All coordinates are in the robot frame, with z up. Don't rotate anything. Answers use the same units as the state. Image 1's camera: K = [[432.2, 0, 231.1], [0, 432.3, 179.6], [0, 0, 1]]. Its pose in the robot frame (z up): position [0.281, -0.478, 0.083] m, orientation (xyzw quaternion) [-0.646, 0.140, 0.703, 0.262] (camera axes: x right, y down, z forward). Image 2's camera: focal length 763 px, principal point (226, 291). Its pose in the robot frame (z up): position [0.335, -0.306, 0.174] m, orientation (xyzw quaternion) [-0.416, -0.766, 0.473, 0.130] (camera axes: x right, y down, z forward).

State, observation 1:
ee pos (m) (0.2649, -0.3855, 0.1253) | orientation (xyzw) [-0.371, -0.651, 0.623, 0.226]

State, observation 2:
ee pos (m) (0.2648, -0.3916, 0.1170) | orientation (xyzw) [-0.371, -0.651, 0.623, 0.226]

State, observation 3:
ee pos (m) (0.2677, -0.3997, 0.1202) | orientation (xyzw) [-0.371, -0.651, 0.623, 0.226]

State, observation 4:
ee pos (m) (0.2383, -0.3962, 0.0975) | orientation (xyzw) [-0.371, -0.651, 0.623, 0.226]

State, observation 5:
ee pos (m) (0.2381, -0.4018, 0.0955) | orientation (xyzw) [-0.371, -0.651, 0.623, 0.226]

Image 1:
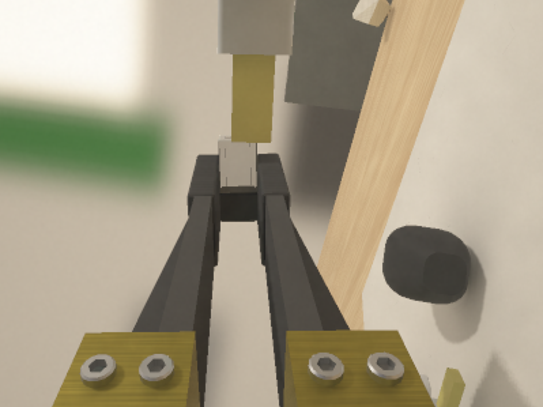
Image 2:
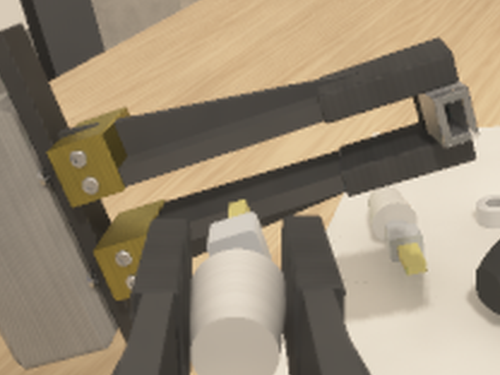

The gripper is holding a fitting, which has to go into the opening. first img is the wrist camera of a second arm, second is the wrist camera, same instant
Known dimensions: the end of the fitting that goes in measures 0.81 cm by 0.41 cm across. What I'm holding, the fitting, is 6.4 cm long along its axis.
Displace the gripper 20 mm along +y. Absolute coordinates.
(0.2381, -0.3818, 0.0955)
